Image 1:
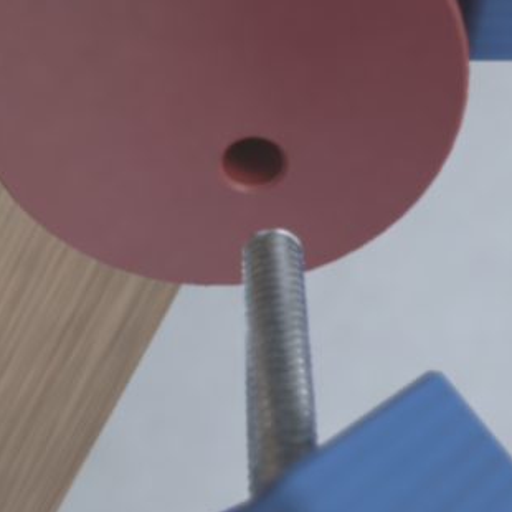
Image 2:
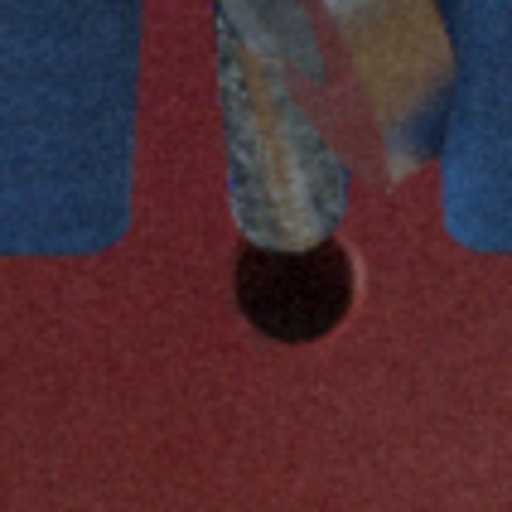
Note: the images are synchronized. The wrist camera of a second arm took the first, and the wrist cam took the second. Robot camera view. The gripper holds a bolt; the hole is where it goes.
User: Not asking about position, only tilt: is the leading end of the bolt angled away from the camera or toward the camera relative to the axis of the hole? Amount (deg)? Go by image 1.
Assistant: 0°

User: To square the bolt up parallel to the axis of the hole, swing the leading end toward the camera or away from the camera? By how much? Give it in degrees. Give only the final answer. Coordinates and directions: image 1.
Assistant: 0°

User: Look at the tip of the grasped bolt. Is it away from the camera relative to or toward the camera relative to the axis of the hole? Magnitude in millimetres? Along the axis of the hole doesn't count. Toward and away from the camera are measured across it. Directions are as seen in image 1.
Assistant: Away, 0.6 mm
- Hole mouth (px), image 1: [252, 165]
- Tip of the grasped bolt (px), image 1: [271, 248]
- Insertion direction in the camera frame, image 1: [0.00, -0.76, 0.66]
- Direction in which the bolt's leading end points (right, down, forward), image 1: [0.00, -0.76, 0.66]
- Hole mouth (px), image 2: [294, 280]
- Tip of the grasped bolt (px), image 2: [288, 194]
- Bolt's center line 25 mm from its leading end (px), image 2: [288, 4]
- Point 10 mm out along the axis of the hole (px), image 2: [295, 229]
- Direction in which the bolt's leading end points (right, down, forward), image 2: [-0.01, -0.03, 1.00]
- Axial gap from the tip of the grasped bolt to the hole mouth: 10.2 mm
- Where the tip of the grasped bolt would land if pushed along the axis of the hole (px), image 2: [288, 249]
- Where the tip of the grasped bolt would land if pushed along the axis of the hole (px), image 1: [267, 169]

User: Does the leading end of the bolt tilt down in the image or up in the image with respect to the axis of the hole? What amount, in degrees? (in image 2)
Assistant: 0°

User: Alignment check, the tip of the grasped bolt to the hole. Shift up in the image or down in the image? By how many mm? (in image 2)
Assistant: Down, 1.4 mm

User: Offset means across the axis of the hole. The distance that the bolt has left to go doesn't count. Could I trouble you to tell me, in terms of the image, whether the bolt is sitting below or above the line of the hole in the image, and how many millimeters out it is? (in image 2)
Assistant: Above, 1.4 mm
